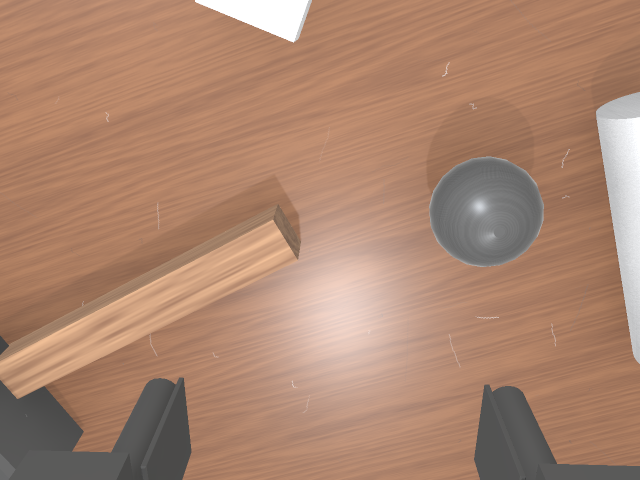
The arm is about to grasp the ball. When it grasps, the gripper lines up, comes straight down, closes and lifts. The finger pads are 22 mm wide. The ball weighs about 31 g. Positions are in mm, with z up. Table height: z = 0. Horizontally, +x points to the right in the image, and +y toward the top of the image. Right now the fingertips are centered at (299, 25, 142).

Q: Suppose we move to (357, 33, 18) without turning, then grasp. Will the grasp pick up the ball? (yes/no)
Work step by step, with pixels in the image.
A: Open fingertips: (387, 213) and (548, 215)
Their height above the table: 18 mm
Way in: clear.
The fingers overlap it by 28 mm from their tips.
Width at the pads: 46 mm
Once gripped, the pads press on it head-on.
Weight: about 31 g
Center of mass: (484, 212), 3 mm horizontally from the middle of where it's gripped
The pads can hold that.
Answer: yes

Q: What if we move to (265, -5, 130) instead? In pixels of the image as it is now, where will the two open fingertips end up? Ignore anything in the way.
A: (87, 469) and (334, 476)

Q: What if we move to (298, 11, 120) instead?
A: (205, 402) and (449, 407)

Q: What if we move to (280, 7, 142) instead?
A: (119, 470) and (394, 477)

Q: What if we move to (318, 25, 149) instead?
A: (258, 437) and (566, 445)

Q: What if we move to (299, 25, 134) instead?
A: (195, 394) and (471, 400)

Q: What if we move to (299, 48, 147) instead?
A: (173, 344) and (495, 351)
